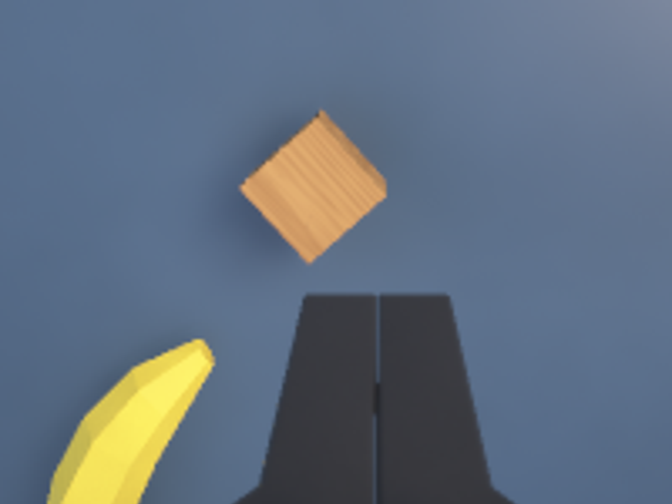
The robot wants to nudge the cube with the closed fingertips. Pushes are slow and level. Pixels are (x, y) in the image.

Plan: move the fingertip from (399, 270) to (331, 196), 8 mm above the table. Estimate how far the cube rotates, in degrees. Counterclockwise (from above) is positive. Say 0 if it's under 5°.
0
